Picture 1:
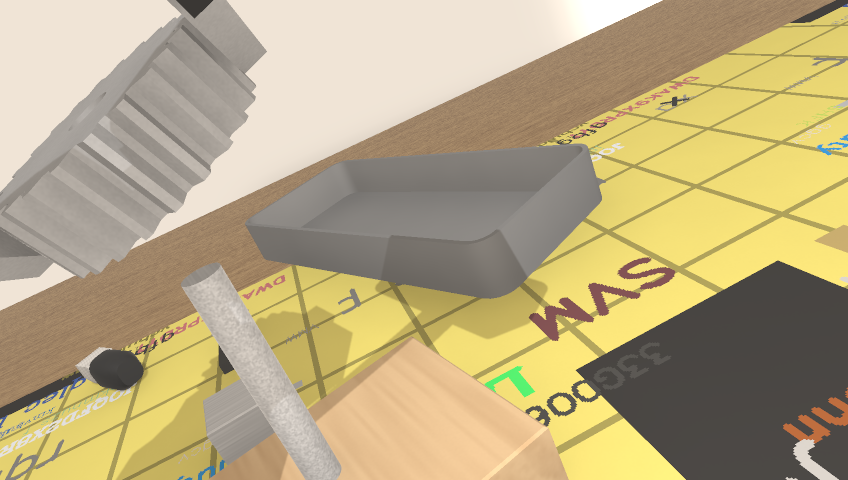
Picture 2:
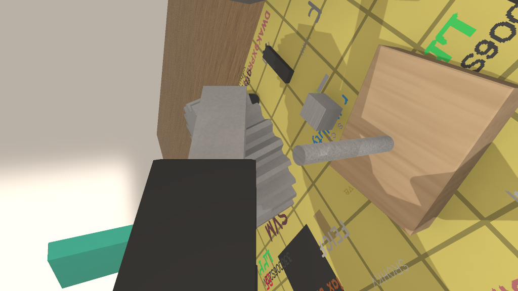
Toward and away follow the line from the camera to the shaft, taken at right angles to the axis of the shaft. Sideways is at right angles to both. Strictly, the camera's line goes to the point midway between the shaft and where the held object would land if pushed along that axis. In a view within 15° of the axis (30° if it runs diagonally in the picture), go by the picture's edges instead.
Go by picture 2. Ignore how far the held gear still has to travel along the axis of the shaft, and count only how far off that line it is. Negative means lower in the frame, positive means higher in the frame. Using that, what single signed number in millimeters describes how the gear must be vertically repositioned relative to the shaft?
-5.2 mm
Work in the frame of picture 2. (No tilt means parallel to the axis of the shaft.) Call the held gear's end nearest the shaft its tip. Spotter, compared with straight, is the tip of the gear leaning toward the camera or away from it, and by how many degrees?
Toward the camera, 9°
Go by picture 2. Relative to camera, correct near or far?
Far
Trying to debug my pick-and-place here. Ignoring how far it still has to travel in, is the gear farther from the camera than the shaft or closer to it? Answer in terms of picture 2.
Closer
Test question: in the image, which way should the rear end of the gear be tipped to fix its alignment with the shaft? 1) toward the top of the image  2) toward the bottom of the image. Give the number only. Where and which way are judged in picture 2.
1
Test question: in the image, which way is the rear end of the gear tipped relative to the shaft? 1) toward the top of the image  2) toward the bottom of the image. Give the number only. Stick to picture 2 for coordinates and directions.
2
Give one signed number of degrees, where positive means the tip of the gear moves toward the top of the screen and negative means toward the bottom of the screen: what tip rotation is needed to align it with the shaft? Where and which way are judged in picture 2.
-20
